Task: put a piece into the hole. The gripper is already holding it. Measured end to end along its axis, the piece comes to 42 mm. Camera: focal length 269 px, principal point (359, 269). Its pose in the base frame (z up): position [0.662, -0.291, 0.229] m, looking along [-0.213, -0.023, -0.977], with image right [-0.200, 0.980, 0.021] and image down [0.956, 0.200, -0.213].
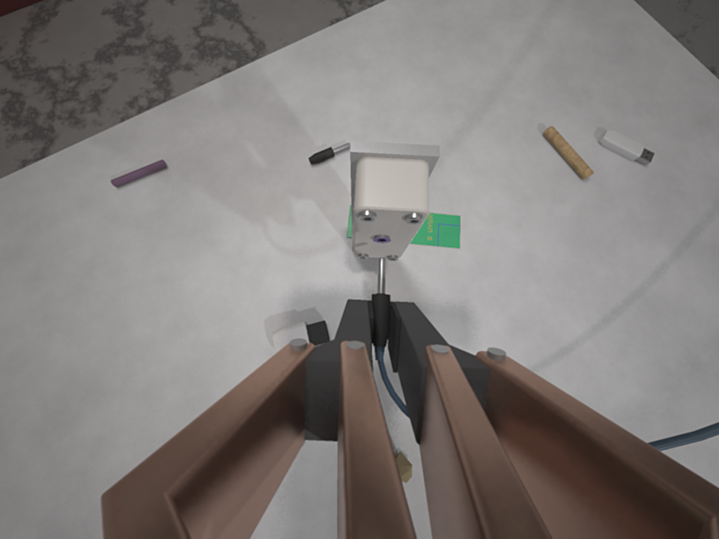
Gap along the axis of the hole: 9 mm
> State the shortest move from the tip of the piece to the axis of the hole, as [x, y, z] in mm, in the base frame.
[0.1, -0.6, 2.1]
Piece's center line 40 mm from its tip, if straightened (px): (379, 342)
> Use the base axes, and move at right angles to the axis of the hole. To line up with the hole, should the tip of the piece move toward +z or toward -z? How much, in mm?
+z, 2 mm
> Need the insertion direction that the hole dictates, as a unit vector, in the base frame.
[-0.99, -0.15, 0.00]
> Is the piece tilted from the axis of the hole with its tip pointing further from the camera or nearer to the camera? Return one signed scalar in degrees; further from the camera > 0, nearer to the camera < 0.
0
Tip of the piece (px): (382, 258)
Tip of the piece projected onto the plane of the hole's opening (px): (382, 241)
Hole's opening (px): (381, 240)
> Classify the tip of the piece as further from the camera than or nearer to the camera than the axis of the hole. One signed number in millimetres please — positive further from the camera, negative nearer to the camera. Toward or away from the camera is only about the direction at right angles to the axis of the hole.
2
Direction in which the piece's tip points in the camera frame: [0.05, -0.98, 0.21]
